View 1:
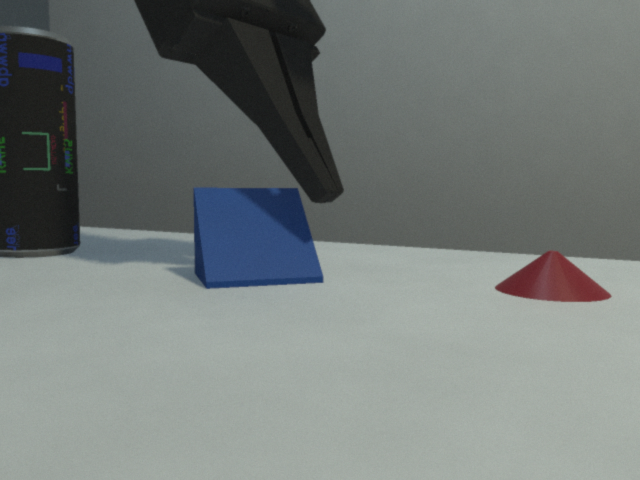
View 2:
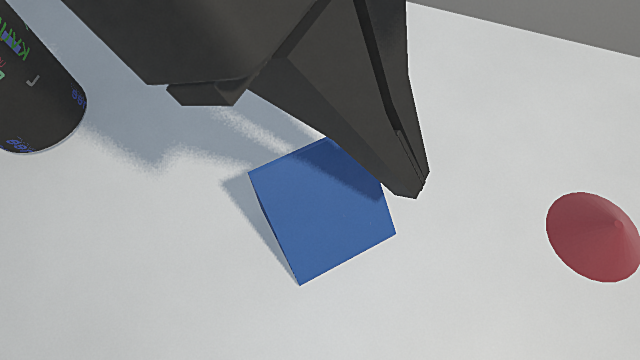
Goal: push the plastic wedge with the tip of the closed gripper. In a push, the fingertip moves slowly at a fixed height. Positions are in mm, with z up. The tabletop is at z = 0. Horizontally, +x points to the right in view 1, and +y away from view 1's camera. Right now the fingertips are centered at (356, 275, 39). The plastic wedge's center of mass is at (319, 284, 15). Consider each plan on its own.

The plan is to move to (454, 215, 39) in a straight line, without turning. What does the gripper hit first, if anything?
Nothing

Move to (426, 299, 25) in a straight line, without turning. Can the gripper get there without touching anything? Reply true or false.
true

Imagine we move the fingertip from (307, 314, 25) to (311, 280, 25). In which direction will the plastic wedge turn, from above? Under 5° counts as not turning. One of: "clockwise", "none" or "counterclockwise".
counterclockwise

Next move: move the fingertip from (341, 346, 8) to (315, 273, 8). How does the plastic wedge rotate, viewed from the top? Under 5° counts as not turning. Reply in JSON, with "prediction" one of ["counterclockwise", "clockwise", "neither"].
{"prediction": "clockwise"}

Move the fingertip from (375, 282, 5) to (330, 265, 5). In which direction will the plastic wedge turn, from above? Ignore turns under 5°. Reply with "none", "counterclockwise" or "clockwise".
clockwise

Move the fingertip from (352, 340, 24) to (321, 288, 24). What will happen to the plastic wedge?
It slides, and turns clockwise by about 15° (seen from above).
